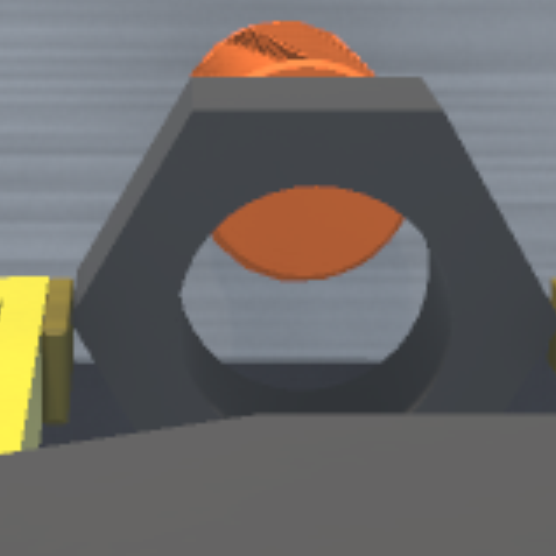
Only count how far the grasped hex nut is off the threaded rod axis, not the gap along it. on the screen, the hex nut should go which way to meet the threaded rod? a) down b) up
b
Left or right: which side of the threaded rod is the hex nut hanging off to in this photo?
left
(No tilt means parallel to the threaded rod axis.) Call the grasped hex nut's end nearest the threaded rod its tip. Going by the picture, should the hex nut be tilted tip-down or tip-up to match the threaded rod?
tip-down
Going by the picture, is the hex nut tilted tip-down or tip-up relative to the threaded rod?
tip-up
